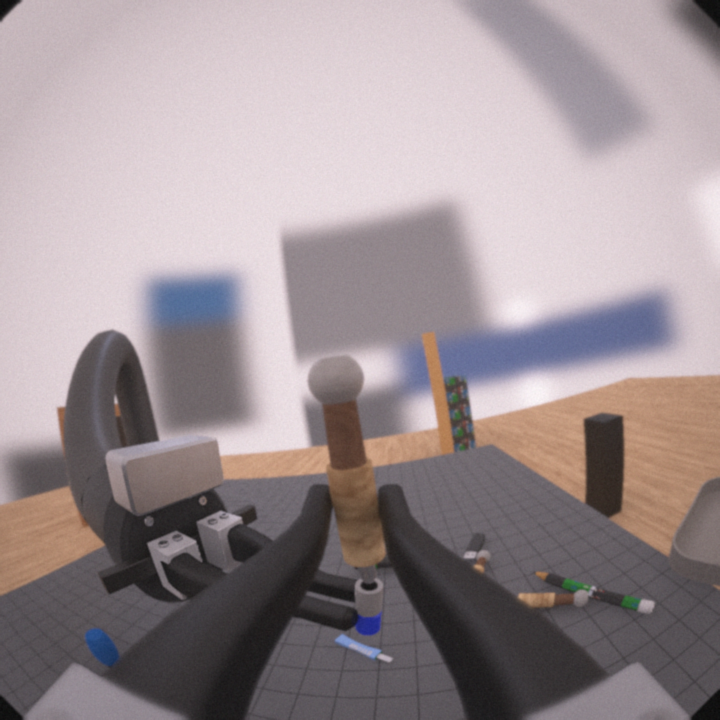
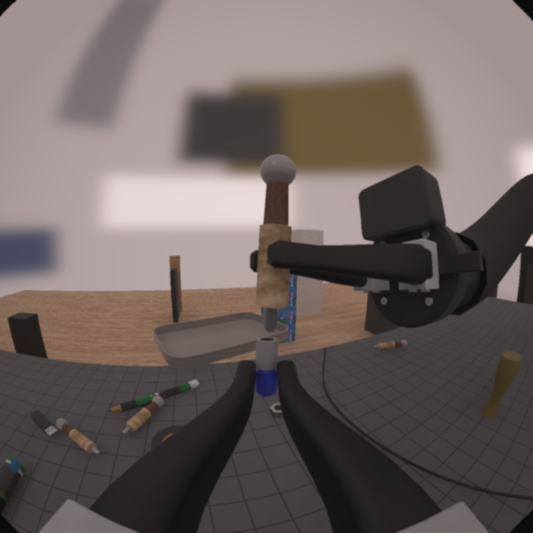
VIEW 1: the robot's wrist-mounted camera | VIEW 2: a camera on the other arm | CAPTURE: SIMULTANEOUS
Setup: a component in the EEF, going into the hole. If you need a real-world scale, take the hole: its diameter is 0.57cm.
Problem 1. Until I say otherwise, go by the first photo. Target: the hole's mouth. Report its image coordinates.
(369, 585)

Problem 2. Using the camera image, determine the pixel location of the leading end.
(369, 580)

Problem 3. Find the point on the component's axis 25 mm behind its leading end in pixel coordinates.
(357, 514)

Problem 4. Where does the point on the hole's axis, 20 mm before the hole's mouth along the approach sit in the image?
(370, 536)

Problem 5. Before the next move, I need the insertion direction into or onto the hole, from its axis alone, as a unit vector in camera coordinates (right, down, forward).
[0.00, 1.00, 0.00]

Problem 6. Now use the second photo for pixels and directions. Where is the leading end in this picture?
(270, 331)

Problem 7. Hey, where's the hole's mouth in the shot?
(267, 339)

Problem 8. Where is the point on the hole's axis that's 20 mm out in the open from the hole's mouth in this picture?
(268, 288)

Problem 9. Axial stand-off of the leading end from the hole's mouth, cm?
0.3 cm

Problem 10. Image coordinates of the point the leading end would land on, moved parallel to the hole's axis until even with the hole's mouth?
(269, 339)

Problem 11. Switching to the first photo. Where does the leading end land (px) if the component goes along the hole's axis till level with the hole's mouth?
(369, 587)

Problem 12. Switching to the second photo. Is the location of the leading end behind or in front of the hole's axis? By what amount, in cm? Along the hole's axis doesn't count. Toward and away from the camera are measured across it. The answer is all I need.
0.0 cm

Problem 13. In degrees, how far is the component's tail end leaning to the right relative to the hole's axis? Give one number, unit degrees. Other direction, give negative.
2

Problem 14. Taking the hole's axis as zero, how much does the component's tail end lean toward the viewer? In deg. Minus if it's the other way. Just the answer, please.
8

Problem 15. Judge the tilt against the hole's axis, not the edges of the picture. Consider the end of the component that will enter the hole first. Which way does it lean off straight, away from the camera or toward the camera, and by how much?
Away from the camera, 8°

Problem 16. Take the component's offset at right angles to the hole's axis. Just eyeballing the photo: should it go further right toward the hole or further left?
It should go further left.

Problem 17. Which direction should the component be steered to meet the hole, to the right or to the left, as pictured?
It should be steered to the left.
